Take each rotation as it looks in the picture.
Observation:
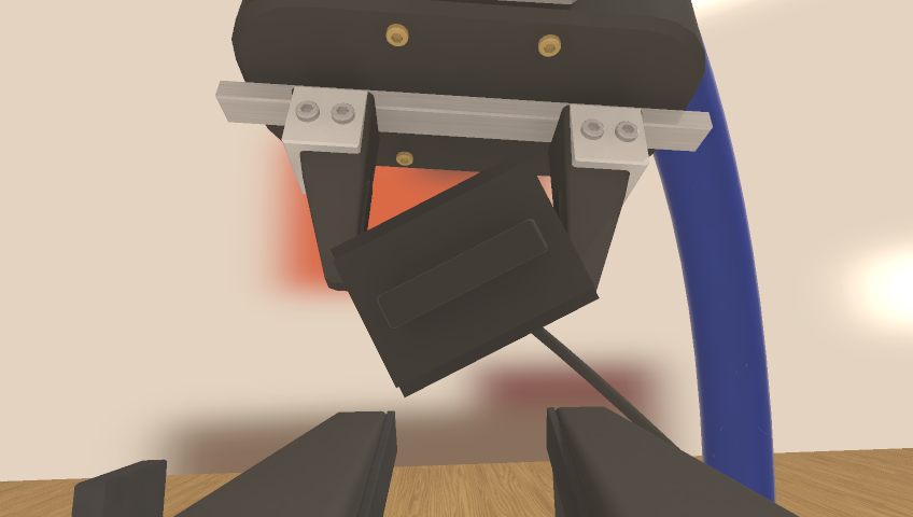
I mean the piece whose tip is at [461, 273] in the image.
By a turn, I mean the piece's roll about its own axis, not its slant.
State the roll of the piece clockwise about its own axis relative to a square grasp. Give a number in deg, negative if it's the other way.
-30
